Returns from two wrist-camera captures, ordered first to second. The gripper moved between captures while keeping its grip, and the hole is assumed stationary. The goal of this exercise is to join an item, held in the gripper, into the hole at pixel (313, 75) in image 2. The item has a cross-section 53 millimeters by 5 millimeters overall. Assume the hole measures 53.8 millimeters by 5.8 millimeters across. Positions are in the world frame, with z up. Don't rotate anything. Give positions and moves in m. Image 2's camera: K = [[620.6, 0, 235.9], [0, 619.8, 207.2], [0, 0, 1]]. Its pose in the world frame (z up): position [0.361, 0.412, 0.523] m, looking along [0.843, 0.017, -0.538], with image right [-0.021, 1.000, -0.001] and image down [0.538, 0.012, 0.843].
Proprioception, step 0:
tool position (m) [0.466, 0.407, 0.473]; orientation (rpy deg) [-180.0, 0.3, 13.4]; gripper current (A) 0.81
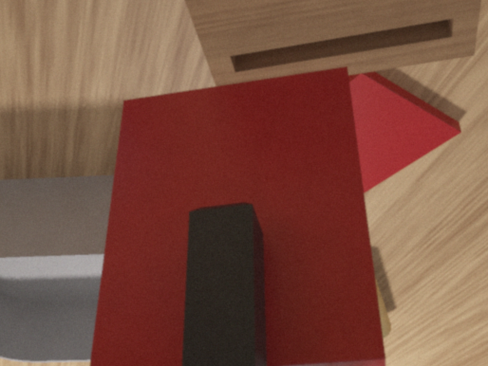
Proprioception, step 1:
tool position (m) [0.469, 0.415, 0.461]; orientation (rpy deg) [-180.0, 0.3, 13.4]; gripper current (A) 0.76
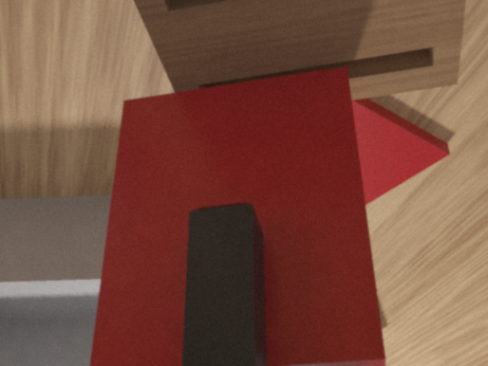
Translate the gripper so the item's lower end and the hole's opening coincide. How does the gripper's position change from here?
[-0.004, 0.018, -0.001]

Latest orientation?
[-180.0, 0.3, 13.4]

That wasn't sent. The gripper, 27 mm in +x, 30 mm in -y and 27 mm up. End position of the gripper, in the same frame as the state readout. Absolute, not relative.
[0.496, 0.385, 0.488]
